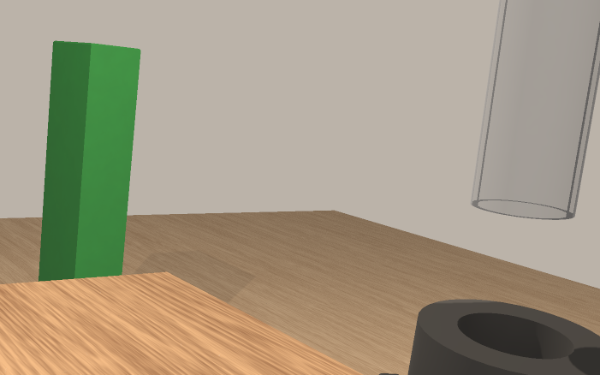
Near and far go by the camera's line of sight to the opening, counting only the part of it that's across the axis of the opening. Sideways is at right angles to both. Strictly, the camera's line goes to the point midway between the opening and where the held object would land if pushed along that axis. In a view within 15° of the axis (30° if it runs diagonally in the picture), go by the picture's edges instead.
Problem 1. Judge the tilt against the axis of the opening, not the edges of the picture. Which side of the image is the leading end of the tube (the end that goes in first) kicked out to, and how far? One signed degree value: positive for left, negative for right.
-2°
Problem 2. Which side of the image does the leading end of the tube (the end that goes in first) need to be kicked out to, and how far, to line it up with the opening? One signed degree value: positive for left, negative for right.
2°
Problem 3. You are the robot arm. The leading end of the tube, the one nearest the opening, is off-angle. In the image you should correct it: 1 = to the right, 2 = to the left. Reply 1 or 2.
2
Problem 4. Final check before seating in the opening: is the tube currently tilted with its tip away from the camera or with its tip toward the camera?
It is tilted with its tip 2° toward the camera.
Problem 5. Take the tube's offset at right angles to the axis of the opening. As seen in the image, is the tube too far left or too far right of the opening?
Too far left
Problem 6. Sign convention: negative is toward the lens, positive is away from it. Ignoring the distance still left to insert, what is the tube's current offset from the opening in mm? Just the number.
1.2
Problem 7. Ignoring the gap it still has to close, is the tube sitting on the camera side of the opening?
No
